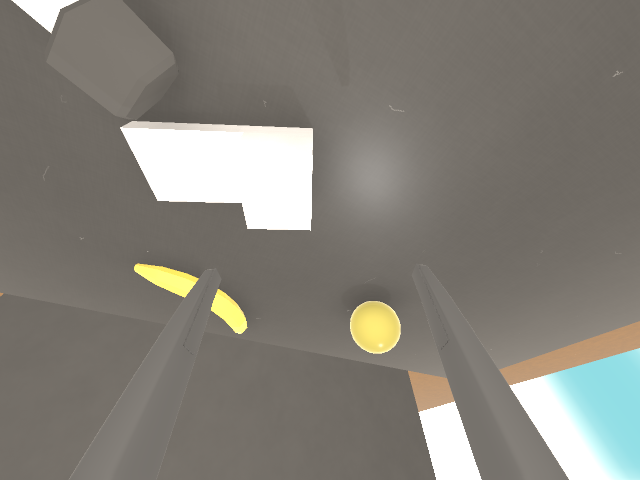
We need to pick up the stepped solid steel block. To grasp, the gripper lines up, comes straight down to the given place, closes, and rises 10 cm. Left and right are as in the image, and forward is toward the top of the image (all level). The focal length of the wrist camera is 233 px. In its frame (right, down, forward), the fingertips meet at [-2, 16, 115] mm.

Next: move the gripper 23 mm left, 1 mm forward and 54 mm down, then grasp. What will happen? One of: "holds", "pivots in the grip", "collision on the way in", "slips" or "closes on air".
closes on air

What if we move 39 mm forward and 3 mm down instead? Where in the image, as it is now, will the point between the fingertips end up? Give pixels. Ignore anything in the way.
[315, 199]

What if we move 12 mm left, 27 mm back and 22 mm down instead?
[298, 271]

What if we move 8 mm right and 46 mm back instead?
[329, 317]

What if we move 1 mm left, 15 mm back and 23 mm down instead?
[315, 257]

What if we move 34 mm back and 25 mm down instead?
[316, 274]

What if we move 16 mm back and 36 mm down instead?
[316, 243]

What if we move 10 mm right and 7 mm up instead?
[337, 282]

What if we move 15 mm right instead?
[346, 271]
